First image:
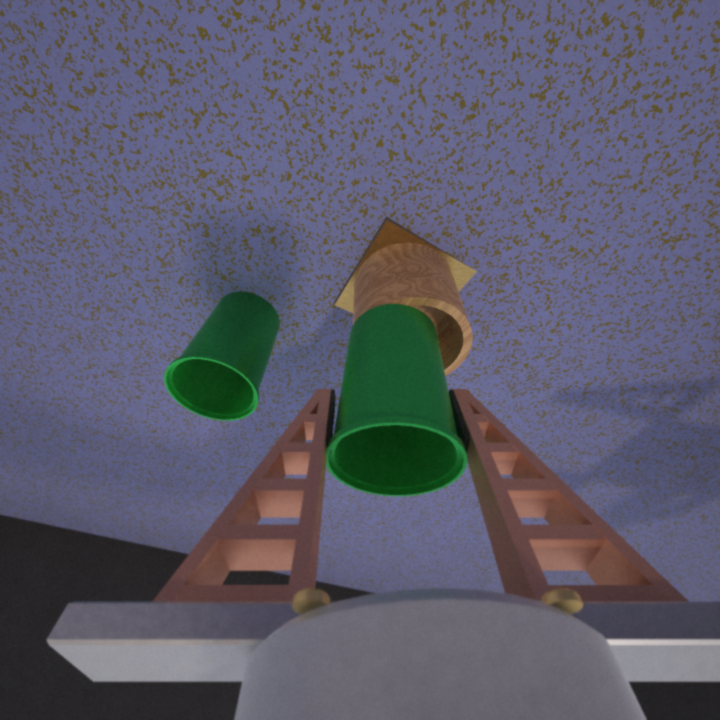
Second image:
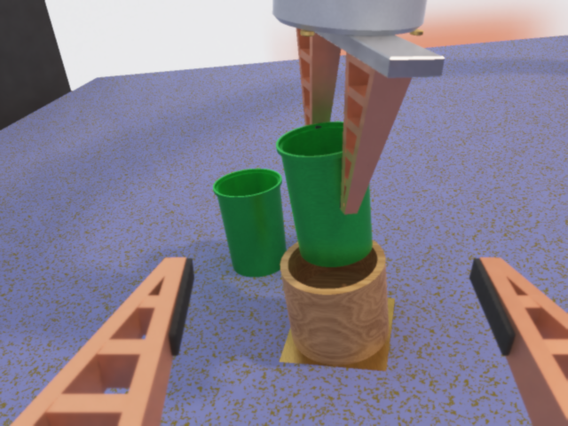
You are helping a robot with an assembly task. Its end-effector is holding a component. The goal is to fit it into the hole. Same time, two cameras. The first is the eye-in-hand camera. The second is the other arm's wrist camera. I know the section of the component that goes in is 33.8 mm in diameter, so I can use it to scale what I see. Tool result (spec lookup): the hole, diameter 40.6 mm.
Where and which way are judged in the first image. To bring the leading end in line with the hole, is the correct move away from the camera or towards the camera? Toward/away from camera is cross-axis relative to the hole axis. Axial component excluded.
away
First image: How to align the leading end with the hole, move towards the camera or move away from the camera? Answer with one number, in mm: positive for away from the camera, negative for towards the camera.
6
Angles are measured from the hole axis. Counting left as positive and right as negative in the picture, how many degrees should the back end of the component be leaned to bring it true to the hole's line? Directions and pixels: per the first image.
-3°
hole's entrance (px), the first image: (411, 346)
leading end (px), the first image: (392, 339)
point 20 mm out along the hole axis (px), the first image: (417, 384)
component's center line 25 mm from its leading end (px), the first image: (393, 387)
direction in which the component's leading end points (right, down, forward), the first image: [0.05, -0.70, 0.71]
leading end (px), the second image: (335, 246)
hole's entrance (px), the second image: (332, 260)
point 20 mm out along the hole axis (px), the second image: (327, 223)
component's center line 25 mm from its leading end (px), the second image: (330, 198)
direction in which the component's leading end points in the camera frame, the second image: [0.15, 0.87, 0.46]
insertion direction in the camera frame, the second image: [0.14, 0.85, 0.51]
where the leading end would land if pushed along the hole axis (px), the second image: (336, 248)
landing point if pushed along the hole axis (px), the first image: (392, 337)
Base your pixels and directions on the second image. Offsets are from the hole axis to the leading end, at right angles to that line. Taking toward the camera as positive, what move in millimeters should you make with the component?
9 mm
